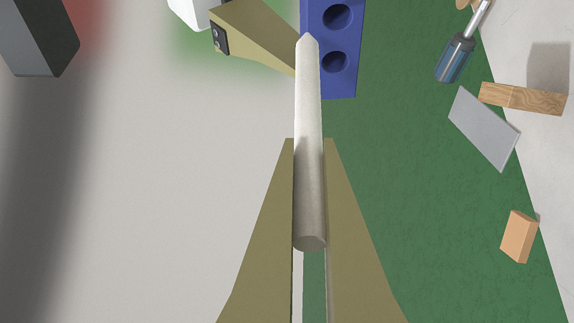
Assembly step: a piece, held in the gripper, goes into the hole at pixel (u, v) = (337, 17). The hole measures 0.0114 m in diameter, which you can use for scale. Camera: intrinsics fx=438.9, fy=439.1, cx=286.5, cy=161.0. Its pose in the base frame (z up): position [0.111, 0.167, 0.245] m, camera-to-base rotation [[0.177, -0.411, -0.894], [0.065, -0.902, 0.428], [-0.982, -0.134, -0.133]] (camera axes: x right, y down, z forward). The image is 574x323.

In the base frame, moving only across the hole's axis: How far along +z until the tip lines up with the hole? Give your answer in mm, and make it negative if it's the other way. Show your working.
Move right ≈ 12.6 mm, along [0.36, 0.17, -0.92]
Move to the far side ≈ 1.3 mm, along [-0.89, -0.23, -0.40]
z: 12.6 × -0.92 + 1.3 × -0.4 = -12.1 mm
Answer: -12.1
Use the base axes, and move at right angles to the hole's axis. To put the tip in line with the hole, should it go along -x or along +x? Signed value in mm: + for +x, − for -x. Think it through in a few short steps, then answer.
Move right ≈ 12.6 mm, along [0.36, 0.17, -0.92]
Move to the far side ≈ 1.3 mm, along [-0.89, -0.23, -0.40]
x: 12.6 × 0.36 + 1.3 × -0.89 = 3.4 mm
Answer: 3.4
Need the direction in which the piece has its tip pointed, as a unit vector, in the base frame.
[-0.26, 0.97, -0.01]
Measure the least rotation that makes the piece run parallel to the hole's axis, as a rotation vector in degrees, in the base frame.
[4, 1, 1]
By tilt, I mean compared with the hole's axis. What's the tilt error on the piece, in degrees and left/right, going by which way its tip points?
4° right
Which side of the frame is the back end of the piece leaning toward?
Left
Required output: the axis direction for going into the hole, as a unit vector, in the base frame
[-0.28, 0.96, 0.06]
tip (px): (307, 34)
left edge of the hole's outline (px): (323, 21)
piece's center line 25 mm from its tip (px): (307, 77)
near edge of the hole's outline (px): (335, 4)
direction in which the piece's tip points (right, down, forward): [0.02, -0.76, 0.64]
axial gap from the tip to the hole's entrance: 8.7 mm
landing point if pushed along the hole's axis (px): (305, 21)
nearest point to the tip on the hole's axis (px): (340, 30)
